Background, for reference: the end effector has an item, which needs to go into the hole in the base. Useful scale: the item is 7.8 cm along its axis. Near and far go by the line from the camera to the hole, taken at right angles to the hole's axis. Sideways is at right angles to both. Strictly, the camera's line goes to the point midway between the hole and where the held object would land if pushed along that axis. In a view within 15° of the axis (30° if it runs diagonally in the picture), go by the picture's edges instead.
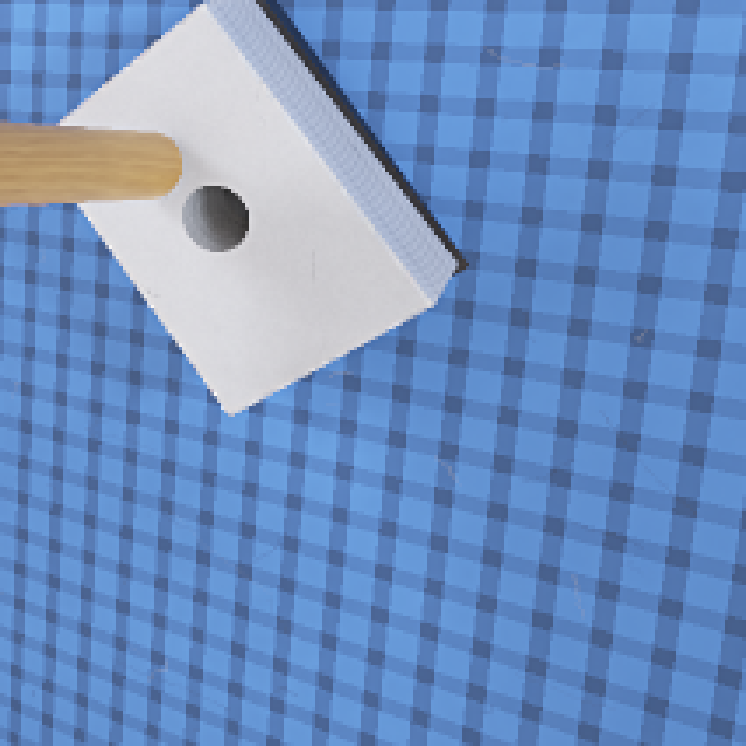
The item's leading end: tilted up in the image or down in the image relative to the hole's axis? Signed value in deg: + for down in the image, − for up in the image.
12
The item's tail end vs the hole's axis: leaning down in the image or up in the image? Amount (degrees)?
Up, 12°
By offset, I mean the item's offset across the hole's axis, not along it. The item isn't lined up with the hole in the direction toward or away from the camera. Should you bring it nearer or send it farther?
Nearer
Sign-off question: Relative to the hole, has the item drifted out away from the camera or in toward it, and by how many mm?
Out away from the camera, 2.8 mm
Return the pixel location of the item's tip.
(150,165)
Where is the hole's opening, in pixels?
(215,218)
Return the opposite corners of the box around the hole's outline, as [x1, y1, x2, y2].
[181, 185, 249, 251]
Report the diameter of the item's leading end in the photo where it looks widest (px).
68 px
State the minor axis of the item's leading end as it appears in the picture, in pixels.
62 px
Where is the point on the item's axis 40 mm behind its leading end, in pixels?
(26,164)
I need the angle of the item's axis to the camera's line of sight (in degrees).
25°
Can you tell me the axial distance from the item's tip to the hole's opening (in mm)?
3.8 mm
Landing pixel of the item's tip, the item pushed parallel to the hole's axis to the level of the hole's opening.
(158,160)
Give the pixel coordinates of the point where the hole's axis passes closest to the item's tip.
(207,224)
